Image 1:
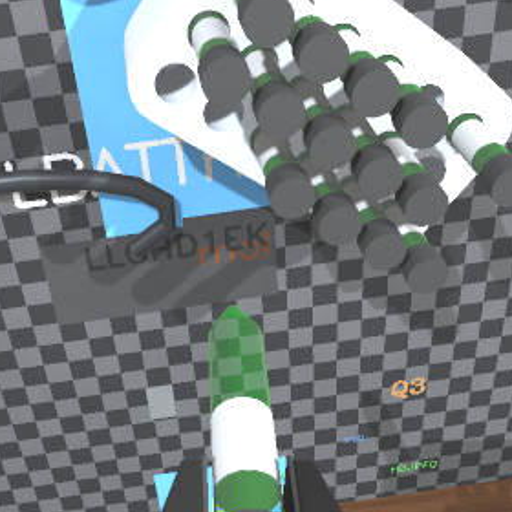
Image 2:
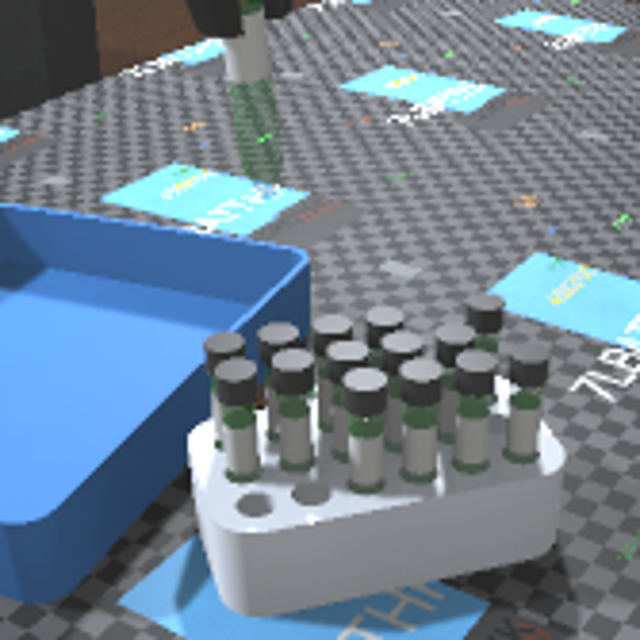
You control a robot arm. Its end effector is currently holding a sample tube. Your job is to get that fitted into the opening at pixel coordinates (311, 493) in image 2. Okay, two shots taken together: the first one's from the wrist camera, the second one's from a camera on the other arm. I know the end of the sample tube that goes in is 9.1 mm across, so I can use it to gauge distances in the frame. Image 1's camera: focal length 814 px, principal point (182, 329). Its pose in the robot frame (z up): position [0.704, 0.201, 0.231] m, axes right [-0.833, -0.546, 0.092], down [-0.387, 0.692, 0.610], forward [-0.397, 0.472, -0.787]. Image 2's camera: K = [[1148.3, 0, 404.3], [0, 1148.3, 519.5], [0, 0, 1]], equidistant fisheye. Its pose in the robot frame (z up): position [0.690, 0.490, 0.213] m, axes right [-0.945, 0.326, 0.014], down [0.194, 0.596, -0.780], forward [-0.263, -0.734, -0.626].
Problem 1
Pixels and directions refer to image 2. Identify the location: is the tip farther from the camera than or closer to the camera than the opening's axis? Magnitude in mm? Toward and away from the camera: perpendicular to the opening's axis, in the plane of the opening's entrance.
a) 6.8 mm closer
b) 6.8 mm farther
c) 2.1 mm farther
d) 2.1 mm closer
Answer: a
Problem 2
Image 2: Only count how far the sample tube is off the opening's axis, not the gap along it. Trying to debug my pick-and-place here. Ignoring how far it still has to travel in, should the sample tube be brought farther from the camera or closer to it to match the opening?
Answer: Farther
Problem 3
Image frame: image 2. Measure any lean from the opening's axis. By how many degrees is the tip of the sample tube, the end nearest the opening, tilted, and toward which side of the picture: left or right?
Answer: 5.1° to the right
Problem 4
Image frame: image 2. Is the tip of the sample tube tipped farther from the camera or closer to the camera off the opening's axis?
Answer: farther
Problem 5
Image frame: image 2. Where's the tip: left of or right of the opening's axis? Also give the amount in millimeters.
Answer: left, 7.3 mm
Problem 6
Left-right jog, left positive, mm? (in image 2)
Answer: -7.3 mm
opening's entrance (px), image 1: (223, 112)
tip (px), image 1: (232, 310)
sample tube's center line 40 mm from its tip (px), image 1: (246, 477)
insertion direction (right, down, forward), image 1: [-0.09, -0.61, 0.79]
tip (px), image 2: (267, 196)
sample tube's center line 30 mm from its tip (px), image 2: (249, 68)
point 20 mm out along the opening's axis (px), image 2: (309, 431)
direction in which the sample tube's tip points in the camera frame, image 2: [0.07, 0.74, 0.67]
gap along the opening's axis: 87.1 mm
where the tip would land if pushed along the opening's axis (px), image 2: (284, 511)
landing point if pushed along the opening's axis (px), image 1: (186, 112)
